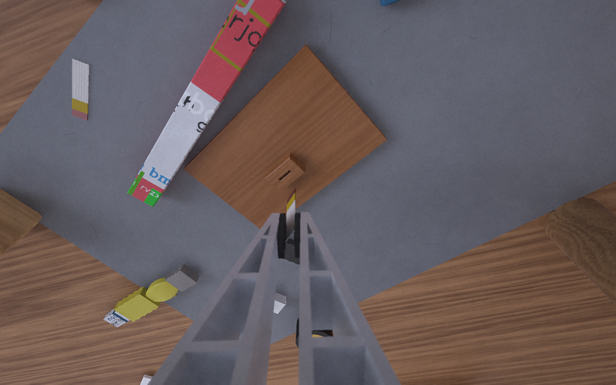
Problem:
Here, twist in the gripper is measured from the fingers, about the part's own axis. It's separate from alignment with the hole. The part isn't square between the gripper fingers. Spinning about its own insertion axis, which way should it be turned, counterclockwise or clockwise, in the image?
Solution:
counterclockwise
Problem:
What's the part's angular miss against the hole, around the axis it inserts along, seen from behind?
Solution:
16 degrees counterclockwise
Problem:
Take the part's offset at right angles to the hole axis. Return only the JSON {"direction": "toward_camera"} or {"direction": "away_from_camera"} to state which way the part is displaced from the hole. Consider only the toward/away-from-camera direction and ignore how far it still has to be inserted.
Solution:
{"direction": "toward_camera"}
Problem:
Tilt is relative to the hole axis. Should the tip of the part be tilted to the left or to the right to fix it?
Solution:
The tip should be tilted to the right.
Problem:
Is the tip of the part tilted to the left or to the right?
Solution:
The tip is tilted to the left.
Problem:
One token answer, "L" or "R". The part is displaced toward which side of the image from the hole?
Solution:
R
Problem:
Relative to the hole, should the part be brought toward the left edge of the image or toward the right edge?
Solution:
It should be brought toward the left edge.
